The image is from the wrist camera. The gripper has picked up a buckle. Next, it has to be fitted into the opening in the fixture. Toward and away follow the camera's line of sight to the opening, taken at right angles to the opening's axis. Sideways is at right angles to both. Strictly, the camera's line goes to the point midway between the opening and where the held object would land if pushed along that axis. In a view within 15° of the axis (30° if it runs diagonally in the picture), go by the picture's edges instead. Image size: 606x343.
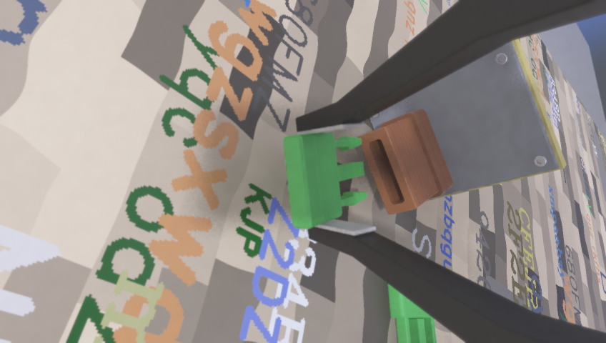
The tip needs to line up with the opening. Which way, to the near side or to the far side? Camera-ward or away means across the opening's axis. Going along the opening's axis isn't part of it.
near side
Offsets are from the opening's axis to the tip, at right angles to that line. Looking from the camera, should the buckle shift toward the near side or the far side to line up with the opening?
Near side
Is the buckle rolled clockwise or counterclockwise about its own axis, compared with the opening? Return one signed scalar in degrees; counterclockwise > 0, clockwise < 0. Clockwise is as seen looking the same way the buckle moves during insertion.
-13.2
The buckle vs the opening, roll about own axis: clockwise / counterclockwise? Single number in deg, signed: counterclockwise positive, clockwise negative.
-13.2
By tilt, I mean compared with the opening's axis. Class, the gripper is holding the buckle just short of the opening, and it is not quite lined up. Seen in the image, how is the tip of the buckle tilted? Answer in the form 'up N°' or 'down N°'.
down 6.0°
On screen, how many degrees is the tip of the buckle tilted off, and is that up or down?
6.0°, down
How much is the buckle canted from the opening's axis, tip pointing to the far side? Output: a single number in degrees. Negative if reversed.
8.3
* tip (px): (358, 168)
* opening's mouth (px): (386, 172)
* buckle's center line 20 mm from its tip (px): (335, 173)
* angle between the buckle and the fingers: 63.4°
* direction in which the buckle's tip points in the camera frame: [0.57, -0.11, 0.82]
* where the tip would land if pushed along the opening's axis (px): (372, 161)
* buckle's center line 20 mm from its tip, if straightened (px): (332, 181)
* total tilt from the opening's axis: 10.2°
